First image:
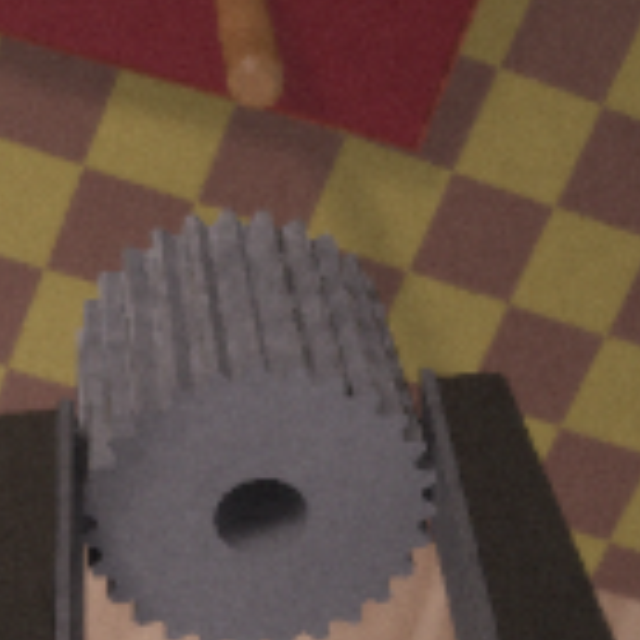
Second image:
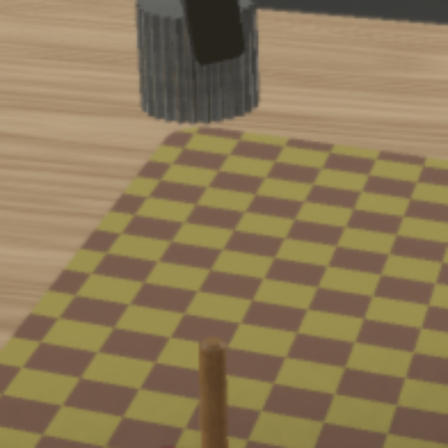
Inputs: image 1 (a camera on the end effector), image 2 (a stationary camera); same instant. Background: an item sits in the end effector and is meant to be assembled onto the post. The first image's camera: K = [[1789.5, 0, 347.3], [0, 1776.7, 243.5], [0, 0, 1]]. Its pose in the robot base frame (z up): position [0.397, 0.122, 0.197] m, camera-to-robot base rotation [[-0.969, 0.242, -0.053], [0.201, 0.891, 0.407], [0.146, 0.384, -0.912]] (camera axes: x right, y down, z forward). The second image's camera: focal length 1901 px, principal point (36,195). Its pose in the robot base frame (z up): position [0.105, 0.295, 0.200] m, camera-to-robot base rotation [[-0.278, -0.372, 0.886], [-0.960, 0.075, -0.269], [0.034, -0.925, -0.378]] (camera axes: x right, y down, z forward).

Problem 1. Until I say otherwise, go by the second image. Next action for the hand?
Shift the item 1.2 mm right and 4.7 mm to the near side. Then slide it straight on.
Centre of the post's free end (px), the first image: (256,86)
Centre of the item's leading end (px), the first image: (232,345)
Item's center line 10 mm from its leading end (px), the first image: (246,429)
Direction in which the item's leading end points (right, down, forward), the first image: [-0.15, -0.48, 0.87]
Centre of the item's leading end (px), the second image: (200,103)
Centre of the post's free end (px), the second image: (212,340)
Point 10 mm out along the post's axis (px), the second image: (211,290)
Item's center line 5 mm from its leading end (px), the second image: (198,76)
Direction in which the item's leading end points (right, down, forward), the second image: [0.07, 0.92, 0.39]
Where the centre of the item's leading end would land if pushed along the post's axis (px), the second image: (205,330)
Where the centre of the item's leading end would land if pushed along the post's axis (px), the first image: (202,93)
